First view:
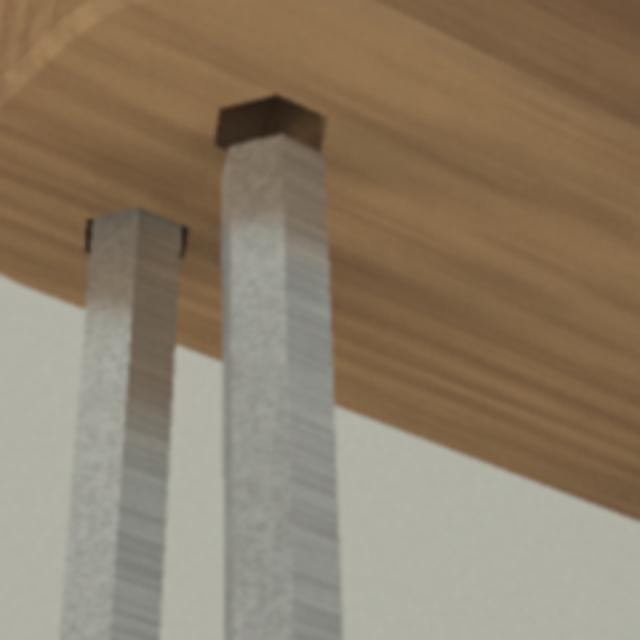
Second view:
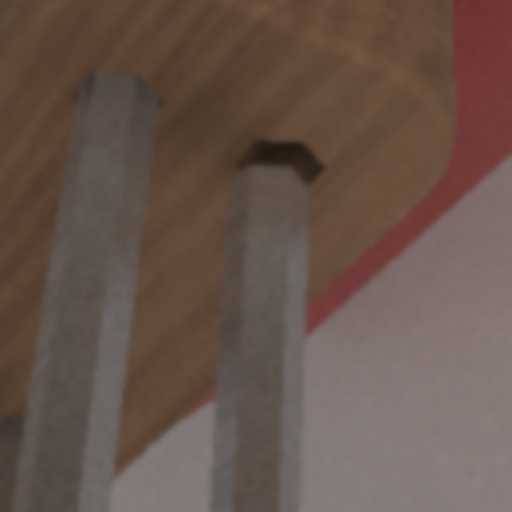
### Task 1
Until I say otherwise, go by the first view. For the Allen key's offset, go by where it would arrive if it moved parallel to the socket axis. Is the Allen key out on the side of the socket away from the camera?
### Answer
Yes

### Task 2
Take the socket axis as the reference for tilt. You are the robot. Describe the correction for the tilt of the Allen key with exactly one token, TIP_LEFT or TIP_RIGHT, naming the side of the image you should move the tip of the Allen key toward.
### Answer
TIP_RIGHT

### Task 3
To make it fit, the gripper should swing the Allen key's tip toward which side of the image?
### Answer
Right

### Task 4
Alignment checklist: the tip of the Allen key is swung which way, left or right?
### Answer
left

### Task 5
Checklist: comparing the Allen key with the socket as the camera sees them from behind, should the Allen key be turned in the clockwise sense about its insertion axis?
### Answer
No

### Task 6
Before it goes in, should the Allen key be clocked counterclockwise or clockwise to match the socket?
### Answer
counterclockwise

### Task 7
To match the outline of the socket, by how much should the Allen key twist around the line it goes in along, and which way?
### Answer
Anticlockwise, 3.6°.
